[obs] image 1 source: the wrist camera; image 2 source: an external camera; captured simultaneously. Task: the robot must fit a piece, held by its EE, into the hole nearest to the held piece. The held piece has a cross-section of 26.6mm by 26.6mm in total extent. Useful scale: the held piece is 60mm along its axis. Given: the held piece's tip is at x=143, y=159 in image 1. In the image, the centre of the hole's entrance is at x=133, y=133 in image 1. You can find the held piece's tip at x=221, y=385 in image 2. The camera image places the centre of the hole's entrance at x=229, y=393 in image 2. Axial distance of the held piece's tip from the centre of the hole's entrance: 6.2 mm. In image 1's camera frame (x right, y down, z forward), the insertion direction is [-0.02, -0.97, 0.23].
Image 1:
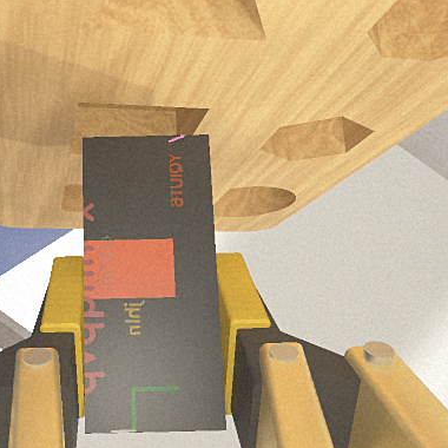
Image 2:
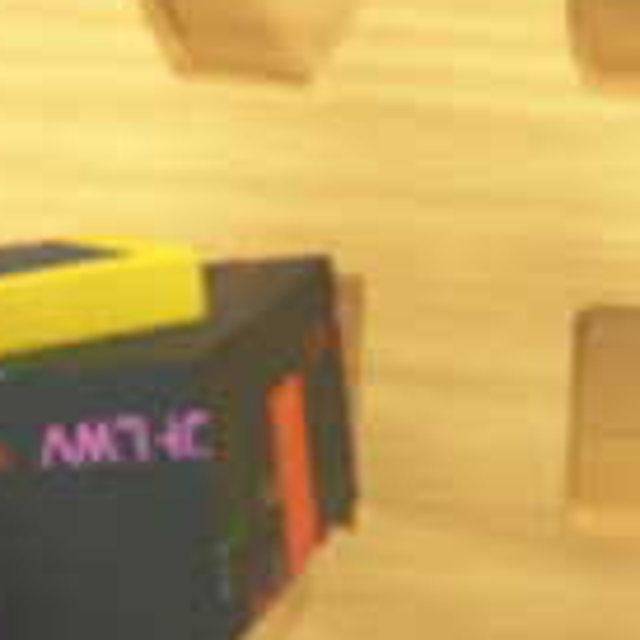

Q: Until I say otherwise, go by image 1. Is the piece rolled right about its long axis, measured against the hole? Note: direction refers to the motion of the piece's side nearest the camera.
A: no
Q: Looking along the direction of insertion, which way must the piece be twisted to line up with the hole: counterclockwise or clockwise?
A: clockwise
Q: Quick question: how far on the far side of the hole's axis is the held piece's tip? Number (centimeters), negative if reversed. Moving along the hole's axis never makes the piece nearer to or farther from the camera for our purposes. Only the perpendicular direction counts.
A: 0.1
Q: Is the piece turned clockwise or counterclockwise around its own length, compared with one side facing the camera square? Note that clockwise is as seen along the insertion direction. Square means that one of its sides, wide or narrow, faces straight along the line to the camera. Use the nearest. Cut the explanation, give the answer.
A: clockwise
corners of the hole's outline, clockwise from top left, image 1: x=78, y=102, x=209, y=108, x=177, y=157, x=68, y=153
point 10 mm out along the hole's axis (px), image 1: x=134, y=173
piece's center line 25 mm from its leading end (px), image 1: x=146, y=265
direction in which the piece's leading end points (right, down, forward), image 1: [-0.02, -0.97, 0.23]
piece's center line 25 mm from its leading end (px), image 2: x=163, y=434
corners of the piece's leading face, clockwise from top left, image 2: x=80, y=270, x=332, y=252, x=359, y=499, x=112, y=516
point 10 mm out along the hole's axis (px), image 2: x=207, y=412
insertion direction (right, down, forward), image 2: [-0.02, -0.21, 0.98]
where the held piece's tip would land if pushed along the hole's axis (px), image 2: x=234, y=374
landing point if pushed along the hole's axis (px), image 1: x=142, y=134
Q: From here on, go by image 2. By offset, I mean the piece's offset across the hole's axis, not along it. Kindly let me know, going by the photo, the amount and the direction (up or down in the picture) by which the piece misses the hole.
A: Up, 2 mm
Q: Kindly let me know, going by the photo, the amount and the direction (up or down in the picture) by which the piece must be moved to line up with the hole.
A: Down, 2 mm
